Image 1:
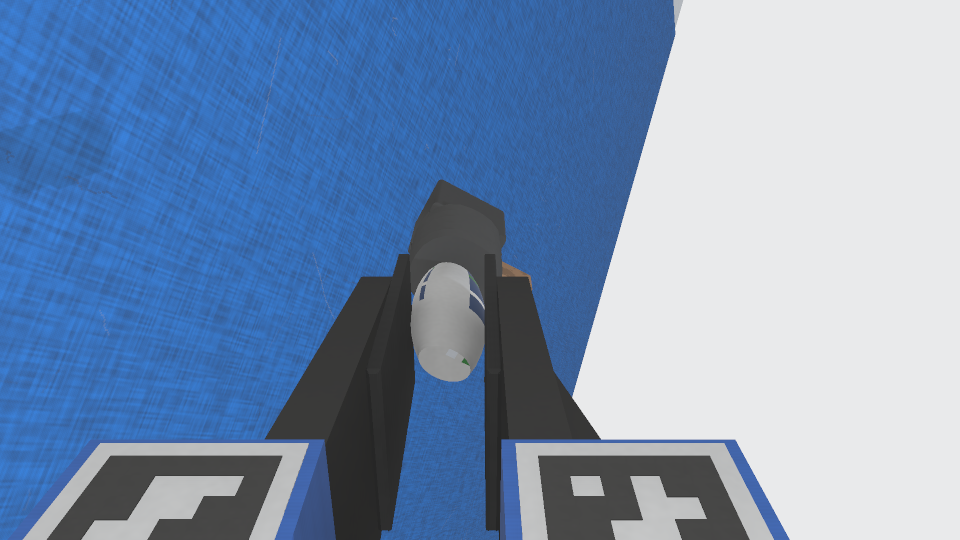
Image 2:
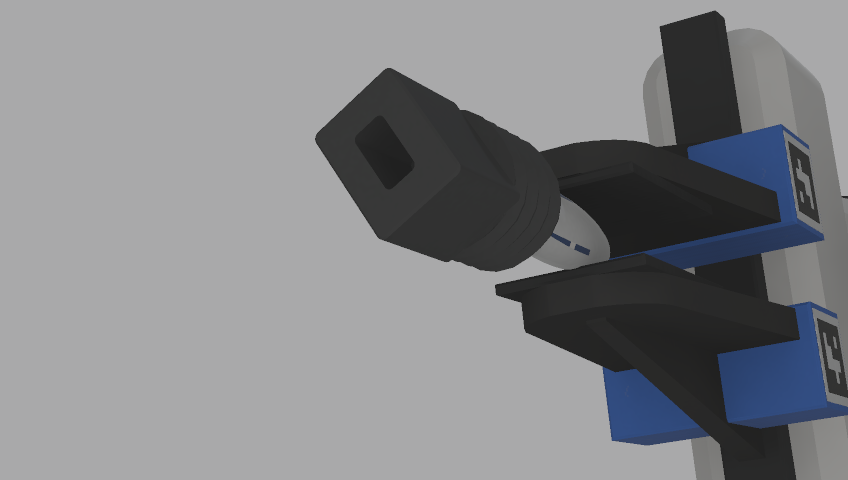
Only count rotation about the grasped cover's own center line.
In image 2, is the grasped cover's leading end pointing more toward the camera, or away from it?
Toward
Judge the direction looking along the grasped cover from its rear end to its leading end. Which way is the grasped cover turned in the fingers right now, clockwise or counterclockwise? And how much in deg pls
Clockwise, 29 deg
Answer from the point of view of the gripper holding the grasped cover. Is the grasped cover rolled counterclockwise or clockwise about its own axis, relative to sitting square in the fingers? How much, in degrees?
Clockwise, 29 deg
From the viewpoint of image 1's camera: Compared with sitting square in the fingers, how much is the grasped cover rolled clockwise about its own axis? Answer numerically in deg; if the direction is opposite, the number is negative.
+29
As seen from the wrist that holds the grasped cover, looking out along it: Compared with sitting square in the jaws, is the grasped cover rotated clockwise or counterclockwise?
Clockwise
